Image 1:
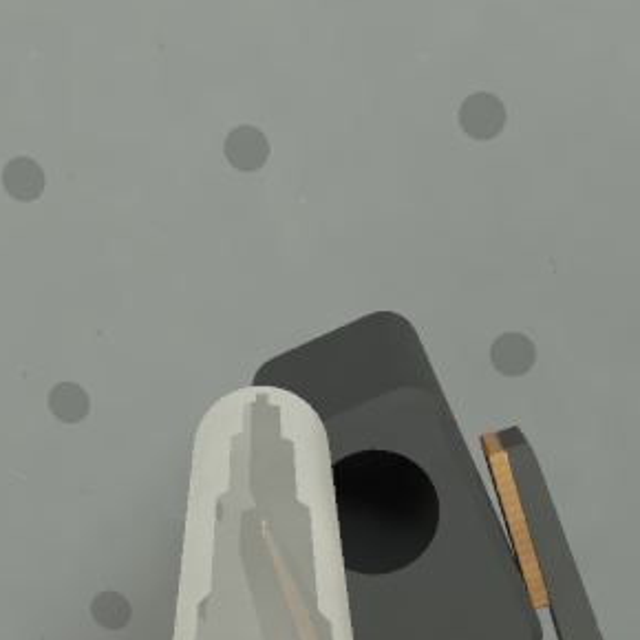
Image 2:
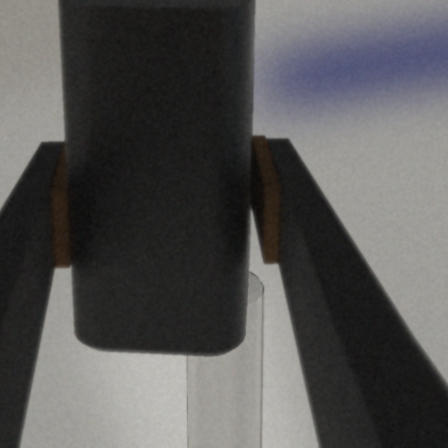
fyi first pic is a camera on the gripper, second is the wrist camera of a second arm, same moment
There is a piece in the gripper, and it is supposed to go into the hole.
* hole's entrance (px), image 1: x=374, y=512
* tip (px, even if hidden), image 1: x=261, y=449
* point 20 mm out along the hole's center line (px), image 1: x=384, y=562
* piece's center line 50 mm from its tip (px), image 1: x=262, y=604
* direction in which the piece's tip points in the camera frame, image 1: [-0.03, -0.34, 0.94]
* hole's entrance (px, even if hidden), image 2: x=175, y=267
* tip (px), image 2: x=224, y=282
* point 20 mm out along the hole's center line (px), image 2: x=176, y=367
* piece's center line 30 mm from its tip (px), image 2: x=224, y=418
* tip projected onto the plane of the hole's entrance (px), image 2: x=225, y=228
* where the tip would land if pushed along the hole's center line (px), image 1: x=261, y=425
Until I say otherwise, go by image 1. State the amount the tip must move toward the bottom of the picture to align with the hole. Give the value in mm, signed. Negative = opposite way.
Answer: +10.9
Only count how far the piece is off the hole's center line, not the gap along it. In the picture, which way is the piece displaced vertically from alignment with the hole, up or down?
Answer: Up
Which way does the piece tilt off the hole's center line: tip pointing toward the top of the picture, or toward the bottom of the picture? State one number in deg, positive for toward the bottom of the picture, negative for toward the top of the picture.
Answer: -2
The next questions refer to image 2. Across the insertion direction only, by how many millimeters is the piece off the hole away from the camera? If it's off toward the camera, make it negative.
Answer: +14.9 mm
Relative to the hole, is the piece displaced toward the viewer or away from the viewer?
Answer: Away from the viewer
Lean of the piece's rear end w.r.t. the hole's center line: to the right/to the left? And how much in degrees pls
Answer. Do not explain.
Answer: 0°
